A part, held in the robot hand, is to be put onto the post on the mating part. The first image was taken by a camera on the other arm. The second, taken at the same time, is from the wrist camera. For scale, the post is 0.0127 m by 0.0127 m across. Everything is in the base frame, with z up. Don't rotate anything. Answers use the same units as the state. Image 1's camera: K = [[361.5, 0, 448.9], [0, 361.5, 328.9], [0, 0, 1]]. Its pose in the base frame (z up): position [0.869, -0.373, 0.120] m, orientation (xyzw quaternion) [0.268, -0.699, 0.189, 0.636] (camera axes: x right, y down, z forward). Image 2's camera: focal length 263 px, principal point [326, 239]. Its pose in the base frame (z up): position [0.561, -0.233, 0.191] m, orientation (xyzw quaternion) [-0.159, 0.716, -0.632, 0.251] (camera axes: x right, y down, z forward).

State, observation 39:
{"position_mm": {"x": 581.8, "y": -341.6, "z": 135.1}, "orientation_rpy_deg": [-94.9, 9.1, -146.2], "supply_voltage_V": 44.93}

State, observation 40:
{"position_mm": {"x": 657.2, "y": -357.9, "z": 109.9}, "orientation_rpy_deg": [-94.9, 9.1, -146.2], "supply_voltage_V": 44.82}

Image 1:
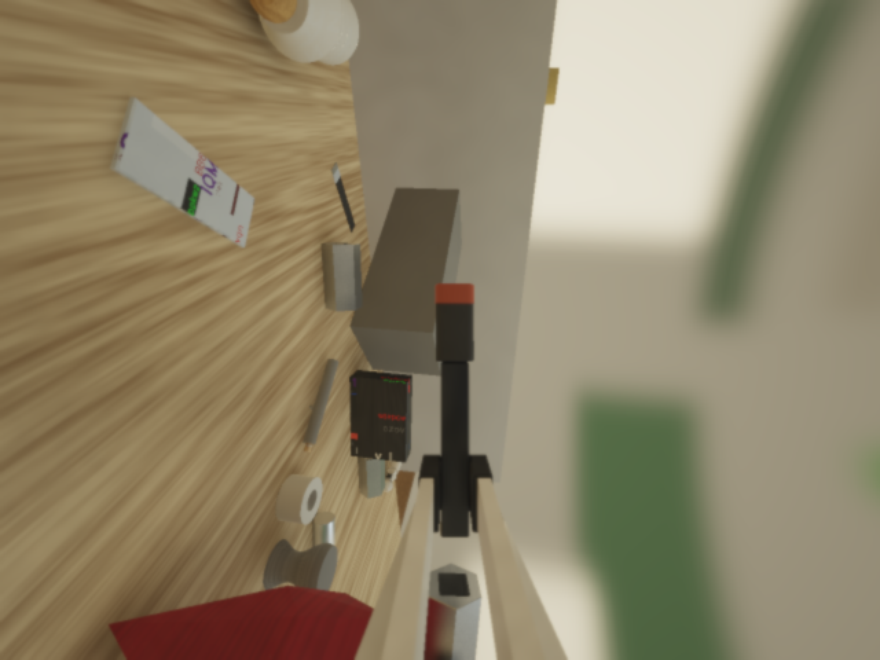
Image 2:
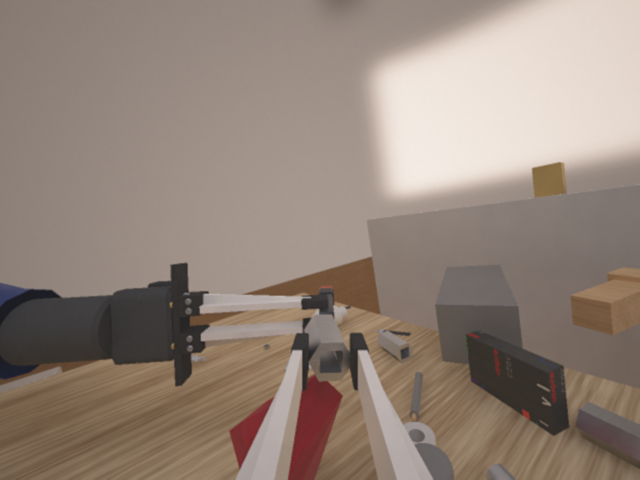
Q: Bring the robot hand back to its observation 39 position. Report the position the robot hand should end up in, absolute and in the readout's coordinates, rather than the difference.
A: {"x": 581.8, "y": -341.6, "z": 135.1}
